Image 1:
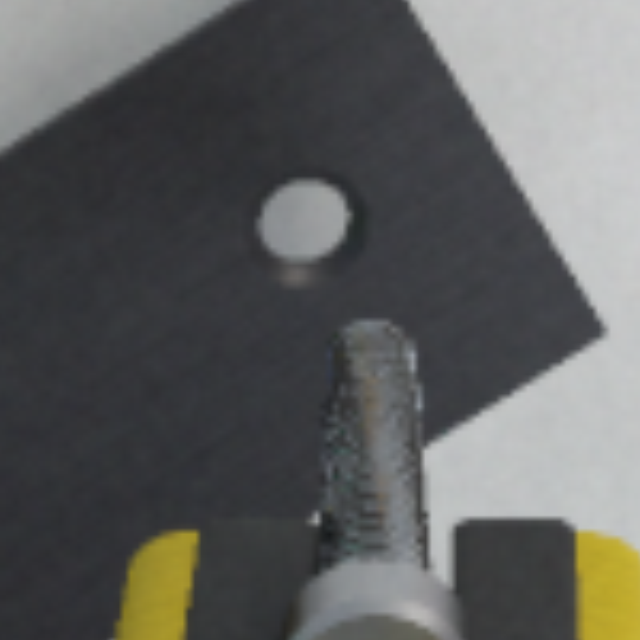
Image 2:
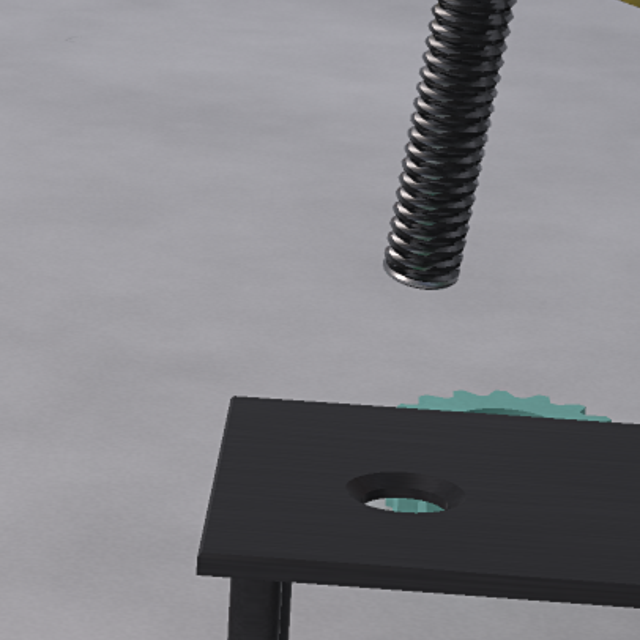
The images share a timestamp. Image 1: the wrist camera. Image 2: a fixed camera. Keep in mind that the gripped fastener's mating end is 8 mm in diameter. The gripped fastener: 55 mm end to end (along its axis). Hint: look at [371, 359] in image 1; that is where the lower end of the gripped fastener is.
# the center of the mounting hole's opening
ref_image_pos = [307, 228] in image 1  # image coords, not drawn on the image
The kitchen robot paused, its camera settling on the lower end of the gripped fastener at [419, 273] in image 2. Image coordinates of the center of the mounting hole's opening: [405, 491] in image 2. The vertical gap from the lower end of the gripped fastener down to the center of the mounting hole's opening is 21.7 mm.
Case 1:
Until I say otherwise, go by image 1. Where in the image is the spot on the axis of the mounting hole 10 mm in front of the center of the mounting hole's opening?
[325, 271]

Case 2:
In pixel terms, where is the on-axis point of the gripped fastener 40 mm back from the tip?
[374, 575]

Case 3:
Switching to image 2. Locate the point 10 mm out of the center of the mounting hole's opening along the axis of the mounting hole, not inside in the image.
[411, 397]

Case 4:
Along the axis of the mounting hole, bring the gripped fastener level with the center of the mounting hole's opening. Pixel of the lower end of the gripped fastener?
[406, 479]

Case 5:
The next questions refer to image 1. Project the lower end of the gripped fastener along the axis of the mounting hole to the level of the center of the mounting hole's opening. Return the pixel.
[327, 258]

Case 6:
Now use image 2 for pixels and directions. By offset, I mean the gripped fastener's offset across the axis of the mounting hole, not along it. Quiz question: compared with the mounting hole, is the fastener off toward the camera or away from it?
Away from it

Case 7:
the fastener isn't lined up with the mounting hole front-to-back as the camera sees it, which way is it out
back, away from the camera

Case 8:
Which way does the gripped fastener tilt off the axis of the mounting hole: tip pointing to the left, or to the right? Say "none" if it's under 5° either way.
left

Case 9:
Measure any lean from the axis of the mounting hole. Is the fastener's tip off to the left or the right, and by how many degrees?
The left, 7°

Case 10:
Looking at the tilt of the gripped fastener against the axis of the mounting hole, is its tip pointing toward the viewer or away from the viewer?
away

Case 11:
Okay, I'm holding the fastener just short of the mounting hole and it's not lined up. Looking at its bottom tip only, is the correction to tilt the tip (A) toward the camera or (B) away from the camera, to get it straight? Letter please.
A

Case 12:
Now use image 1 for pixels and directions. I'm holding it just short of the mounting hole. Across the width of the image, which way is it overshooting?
To the right.

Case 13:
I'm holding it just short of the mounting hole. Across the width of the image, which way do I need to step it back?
To the left.

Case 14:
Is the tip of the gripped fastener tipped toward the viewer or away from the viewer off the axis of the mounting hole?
away

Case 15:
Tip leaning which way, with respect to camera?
Away from the camera.
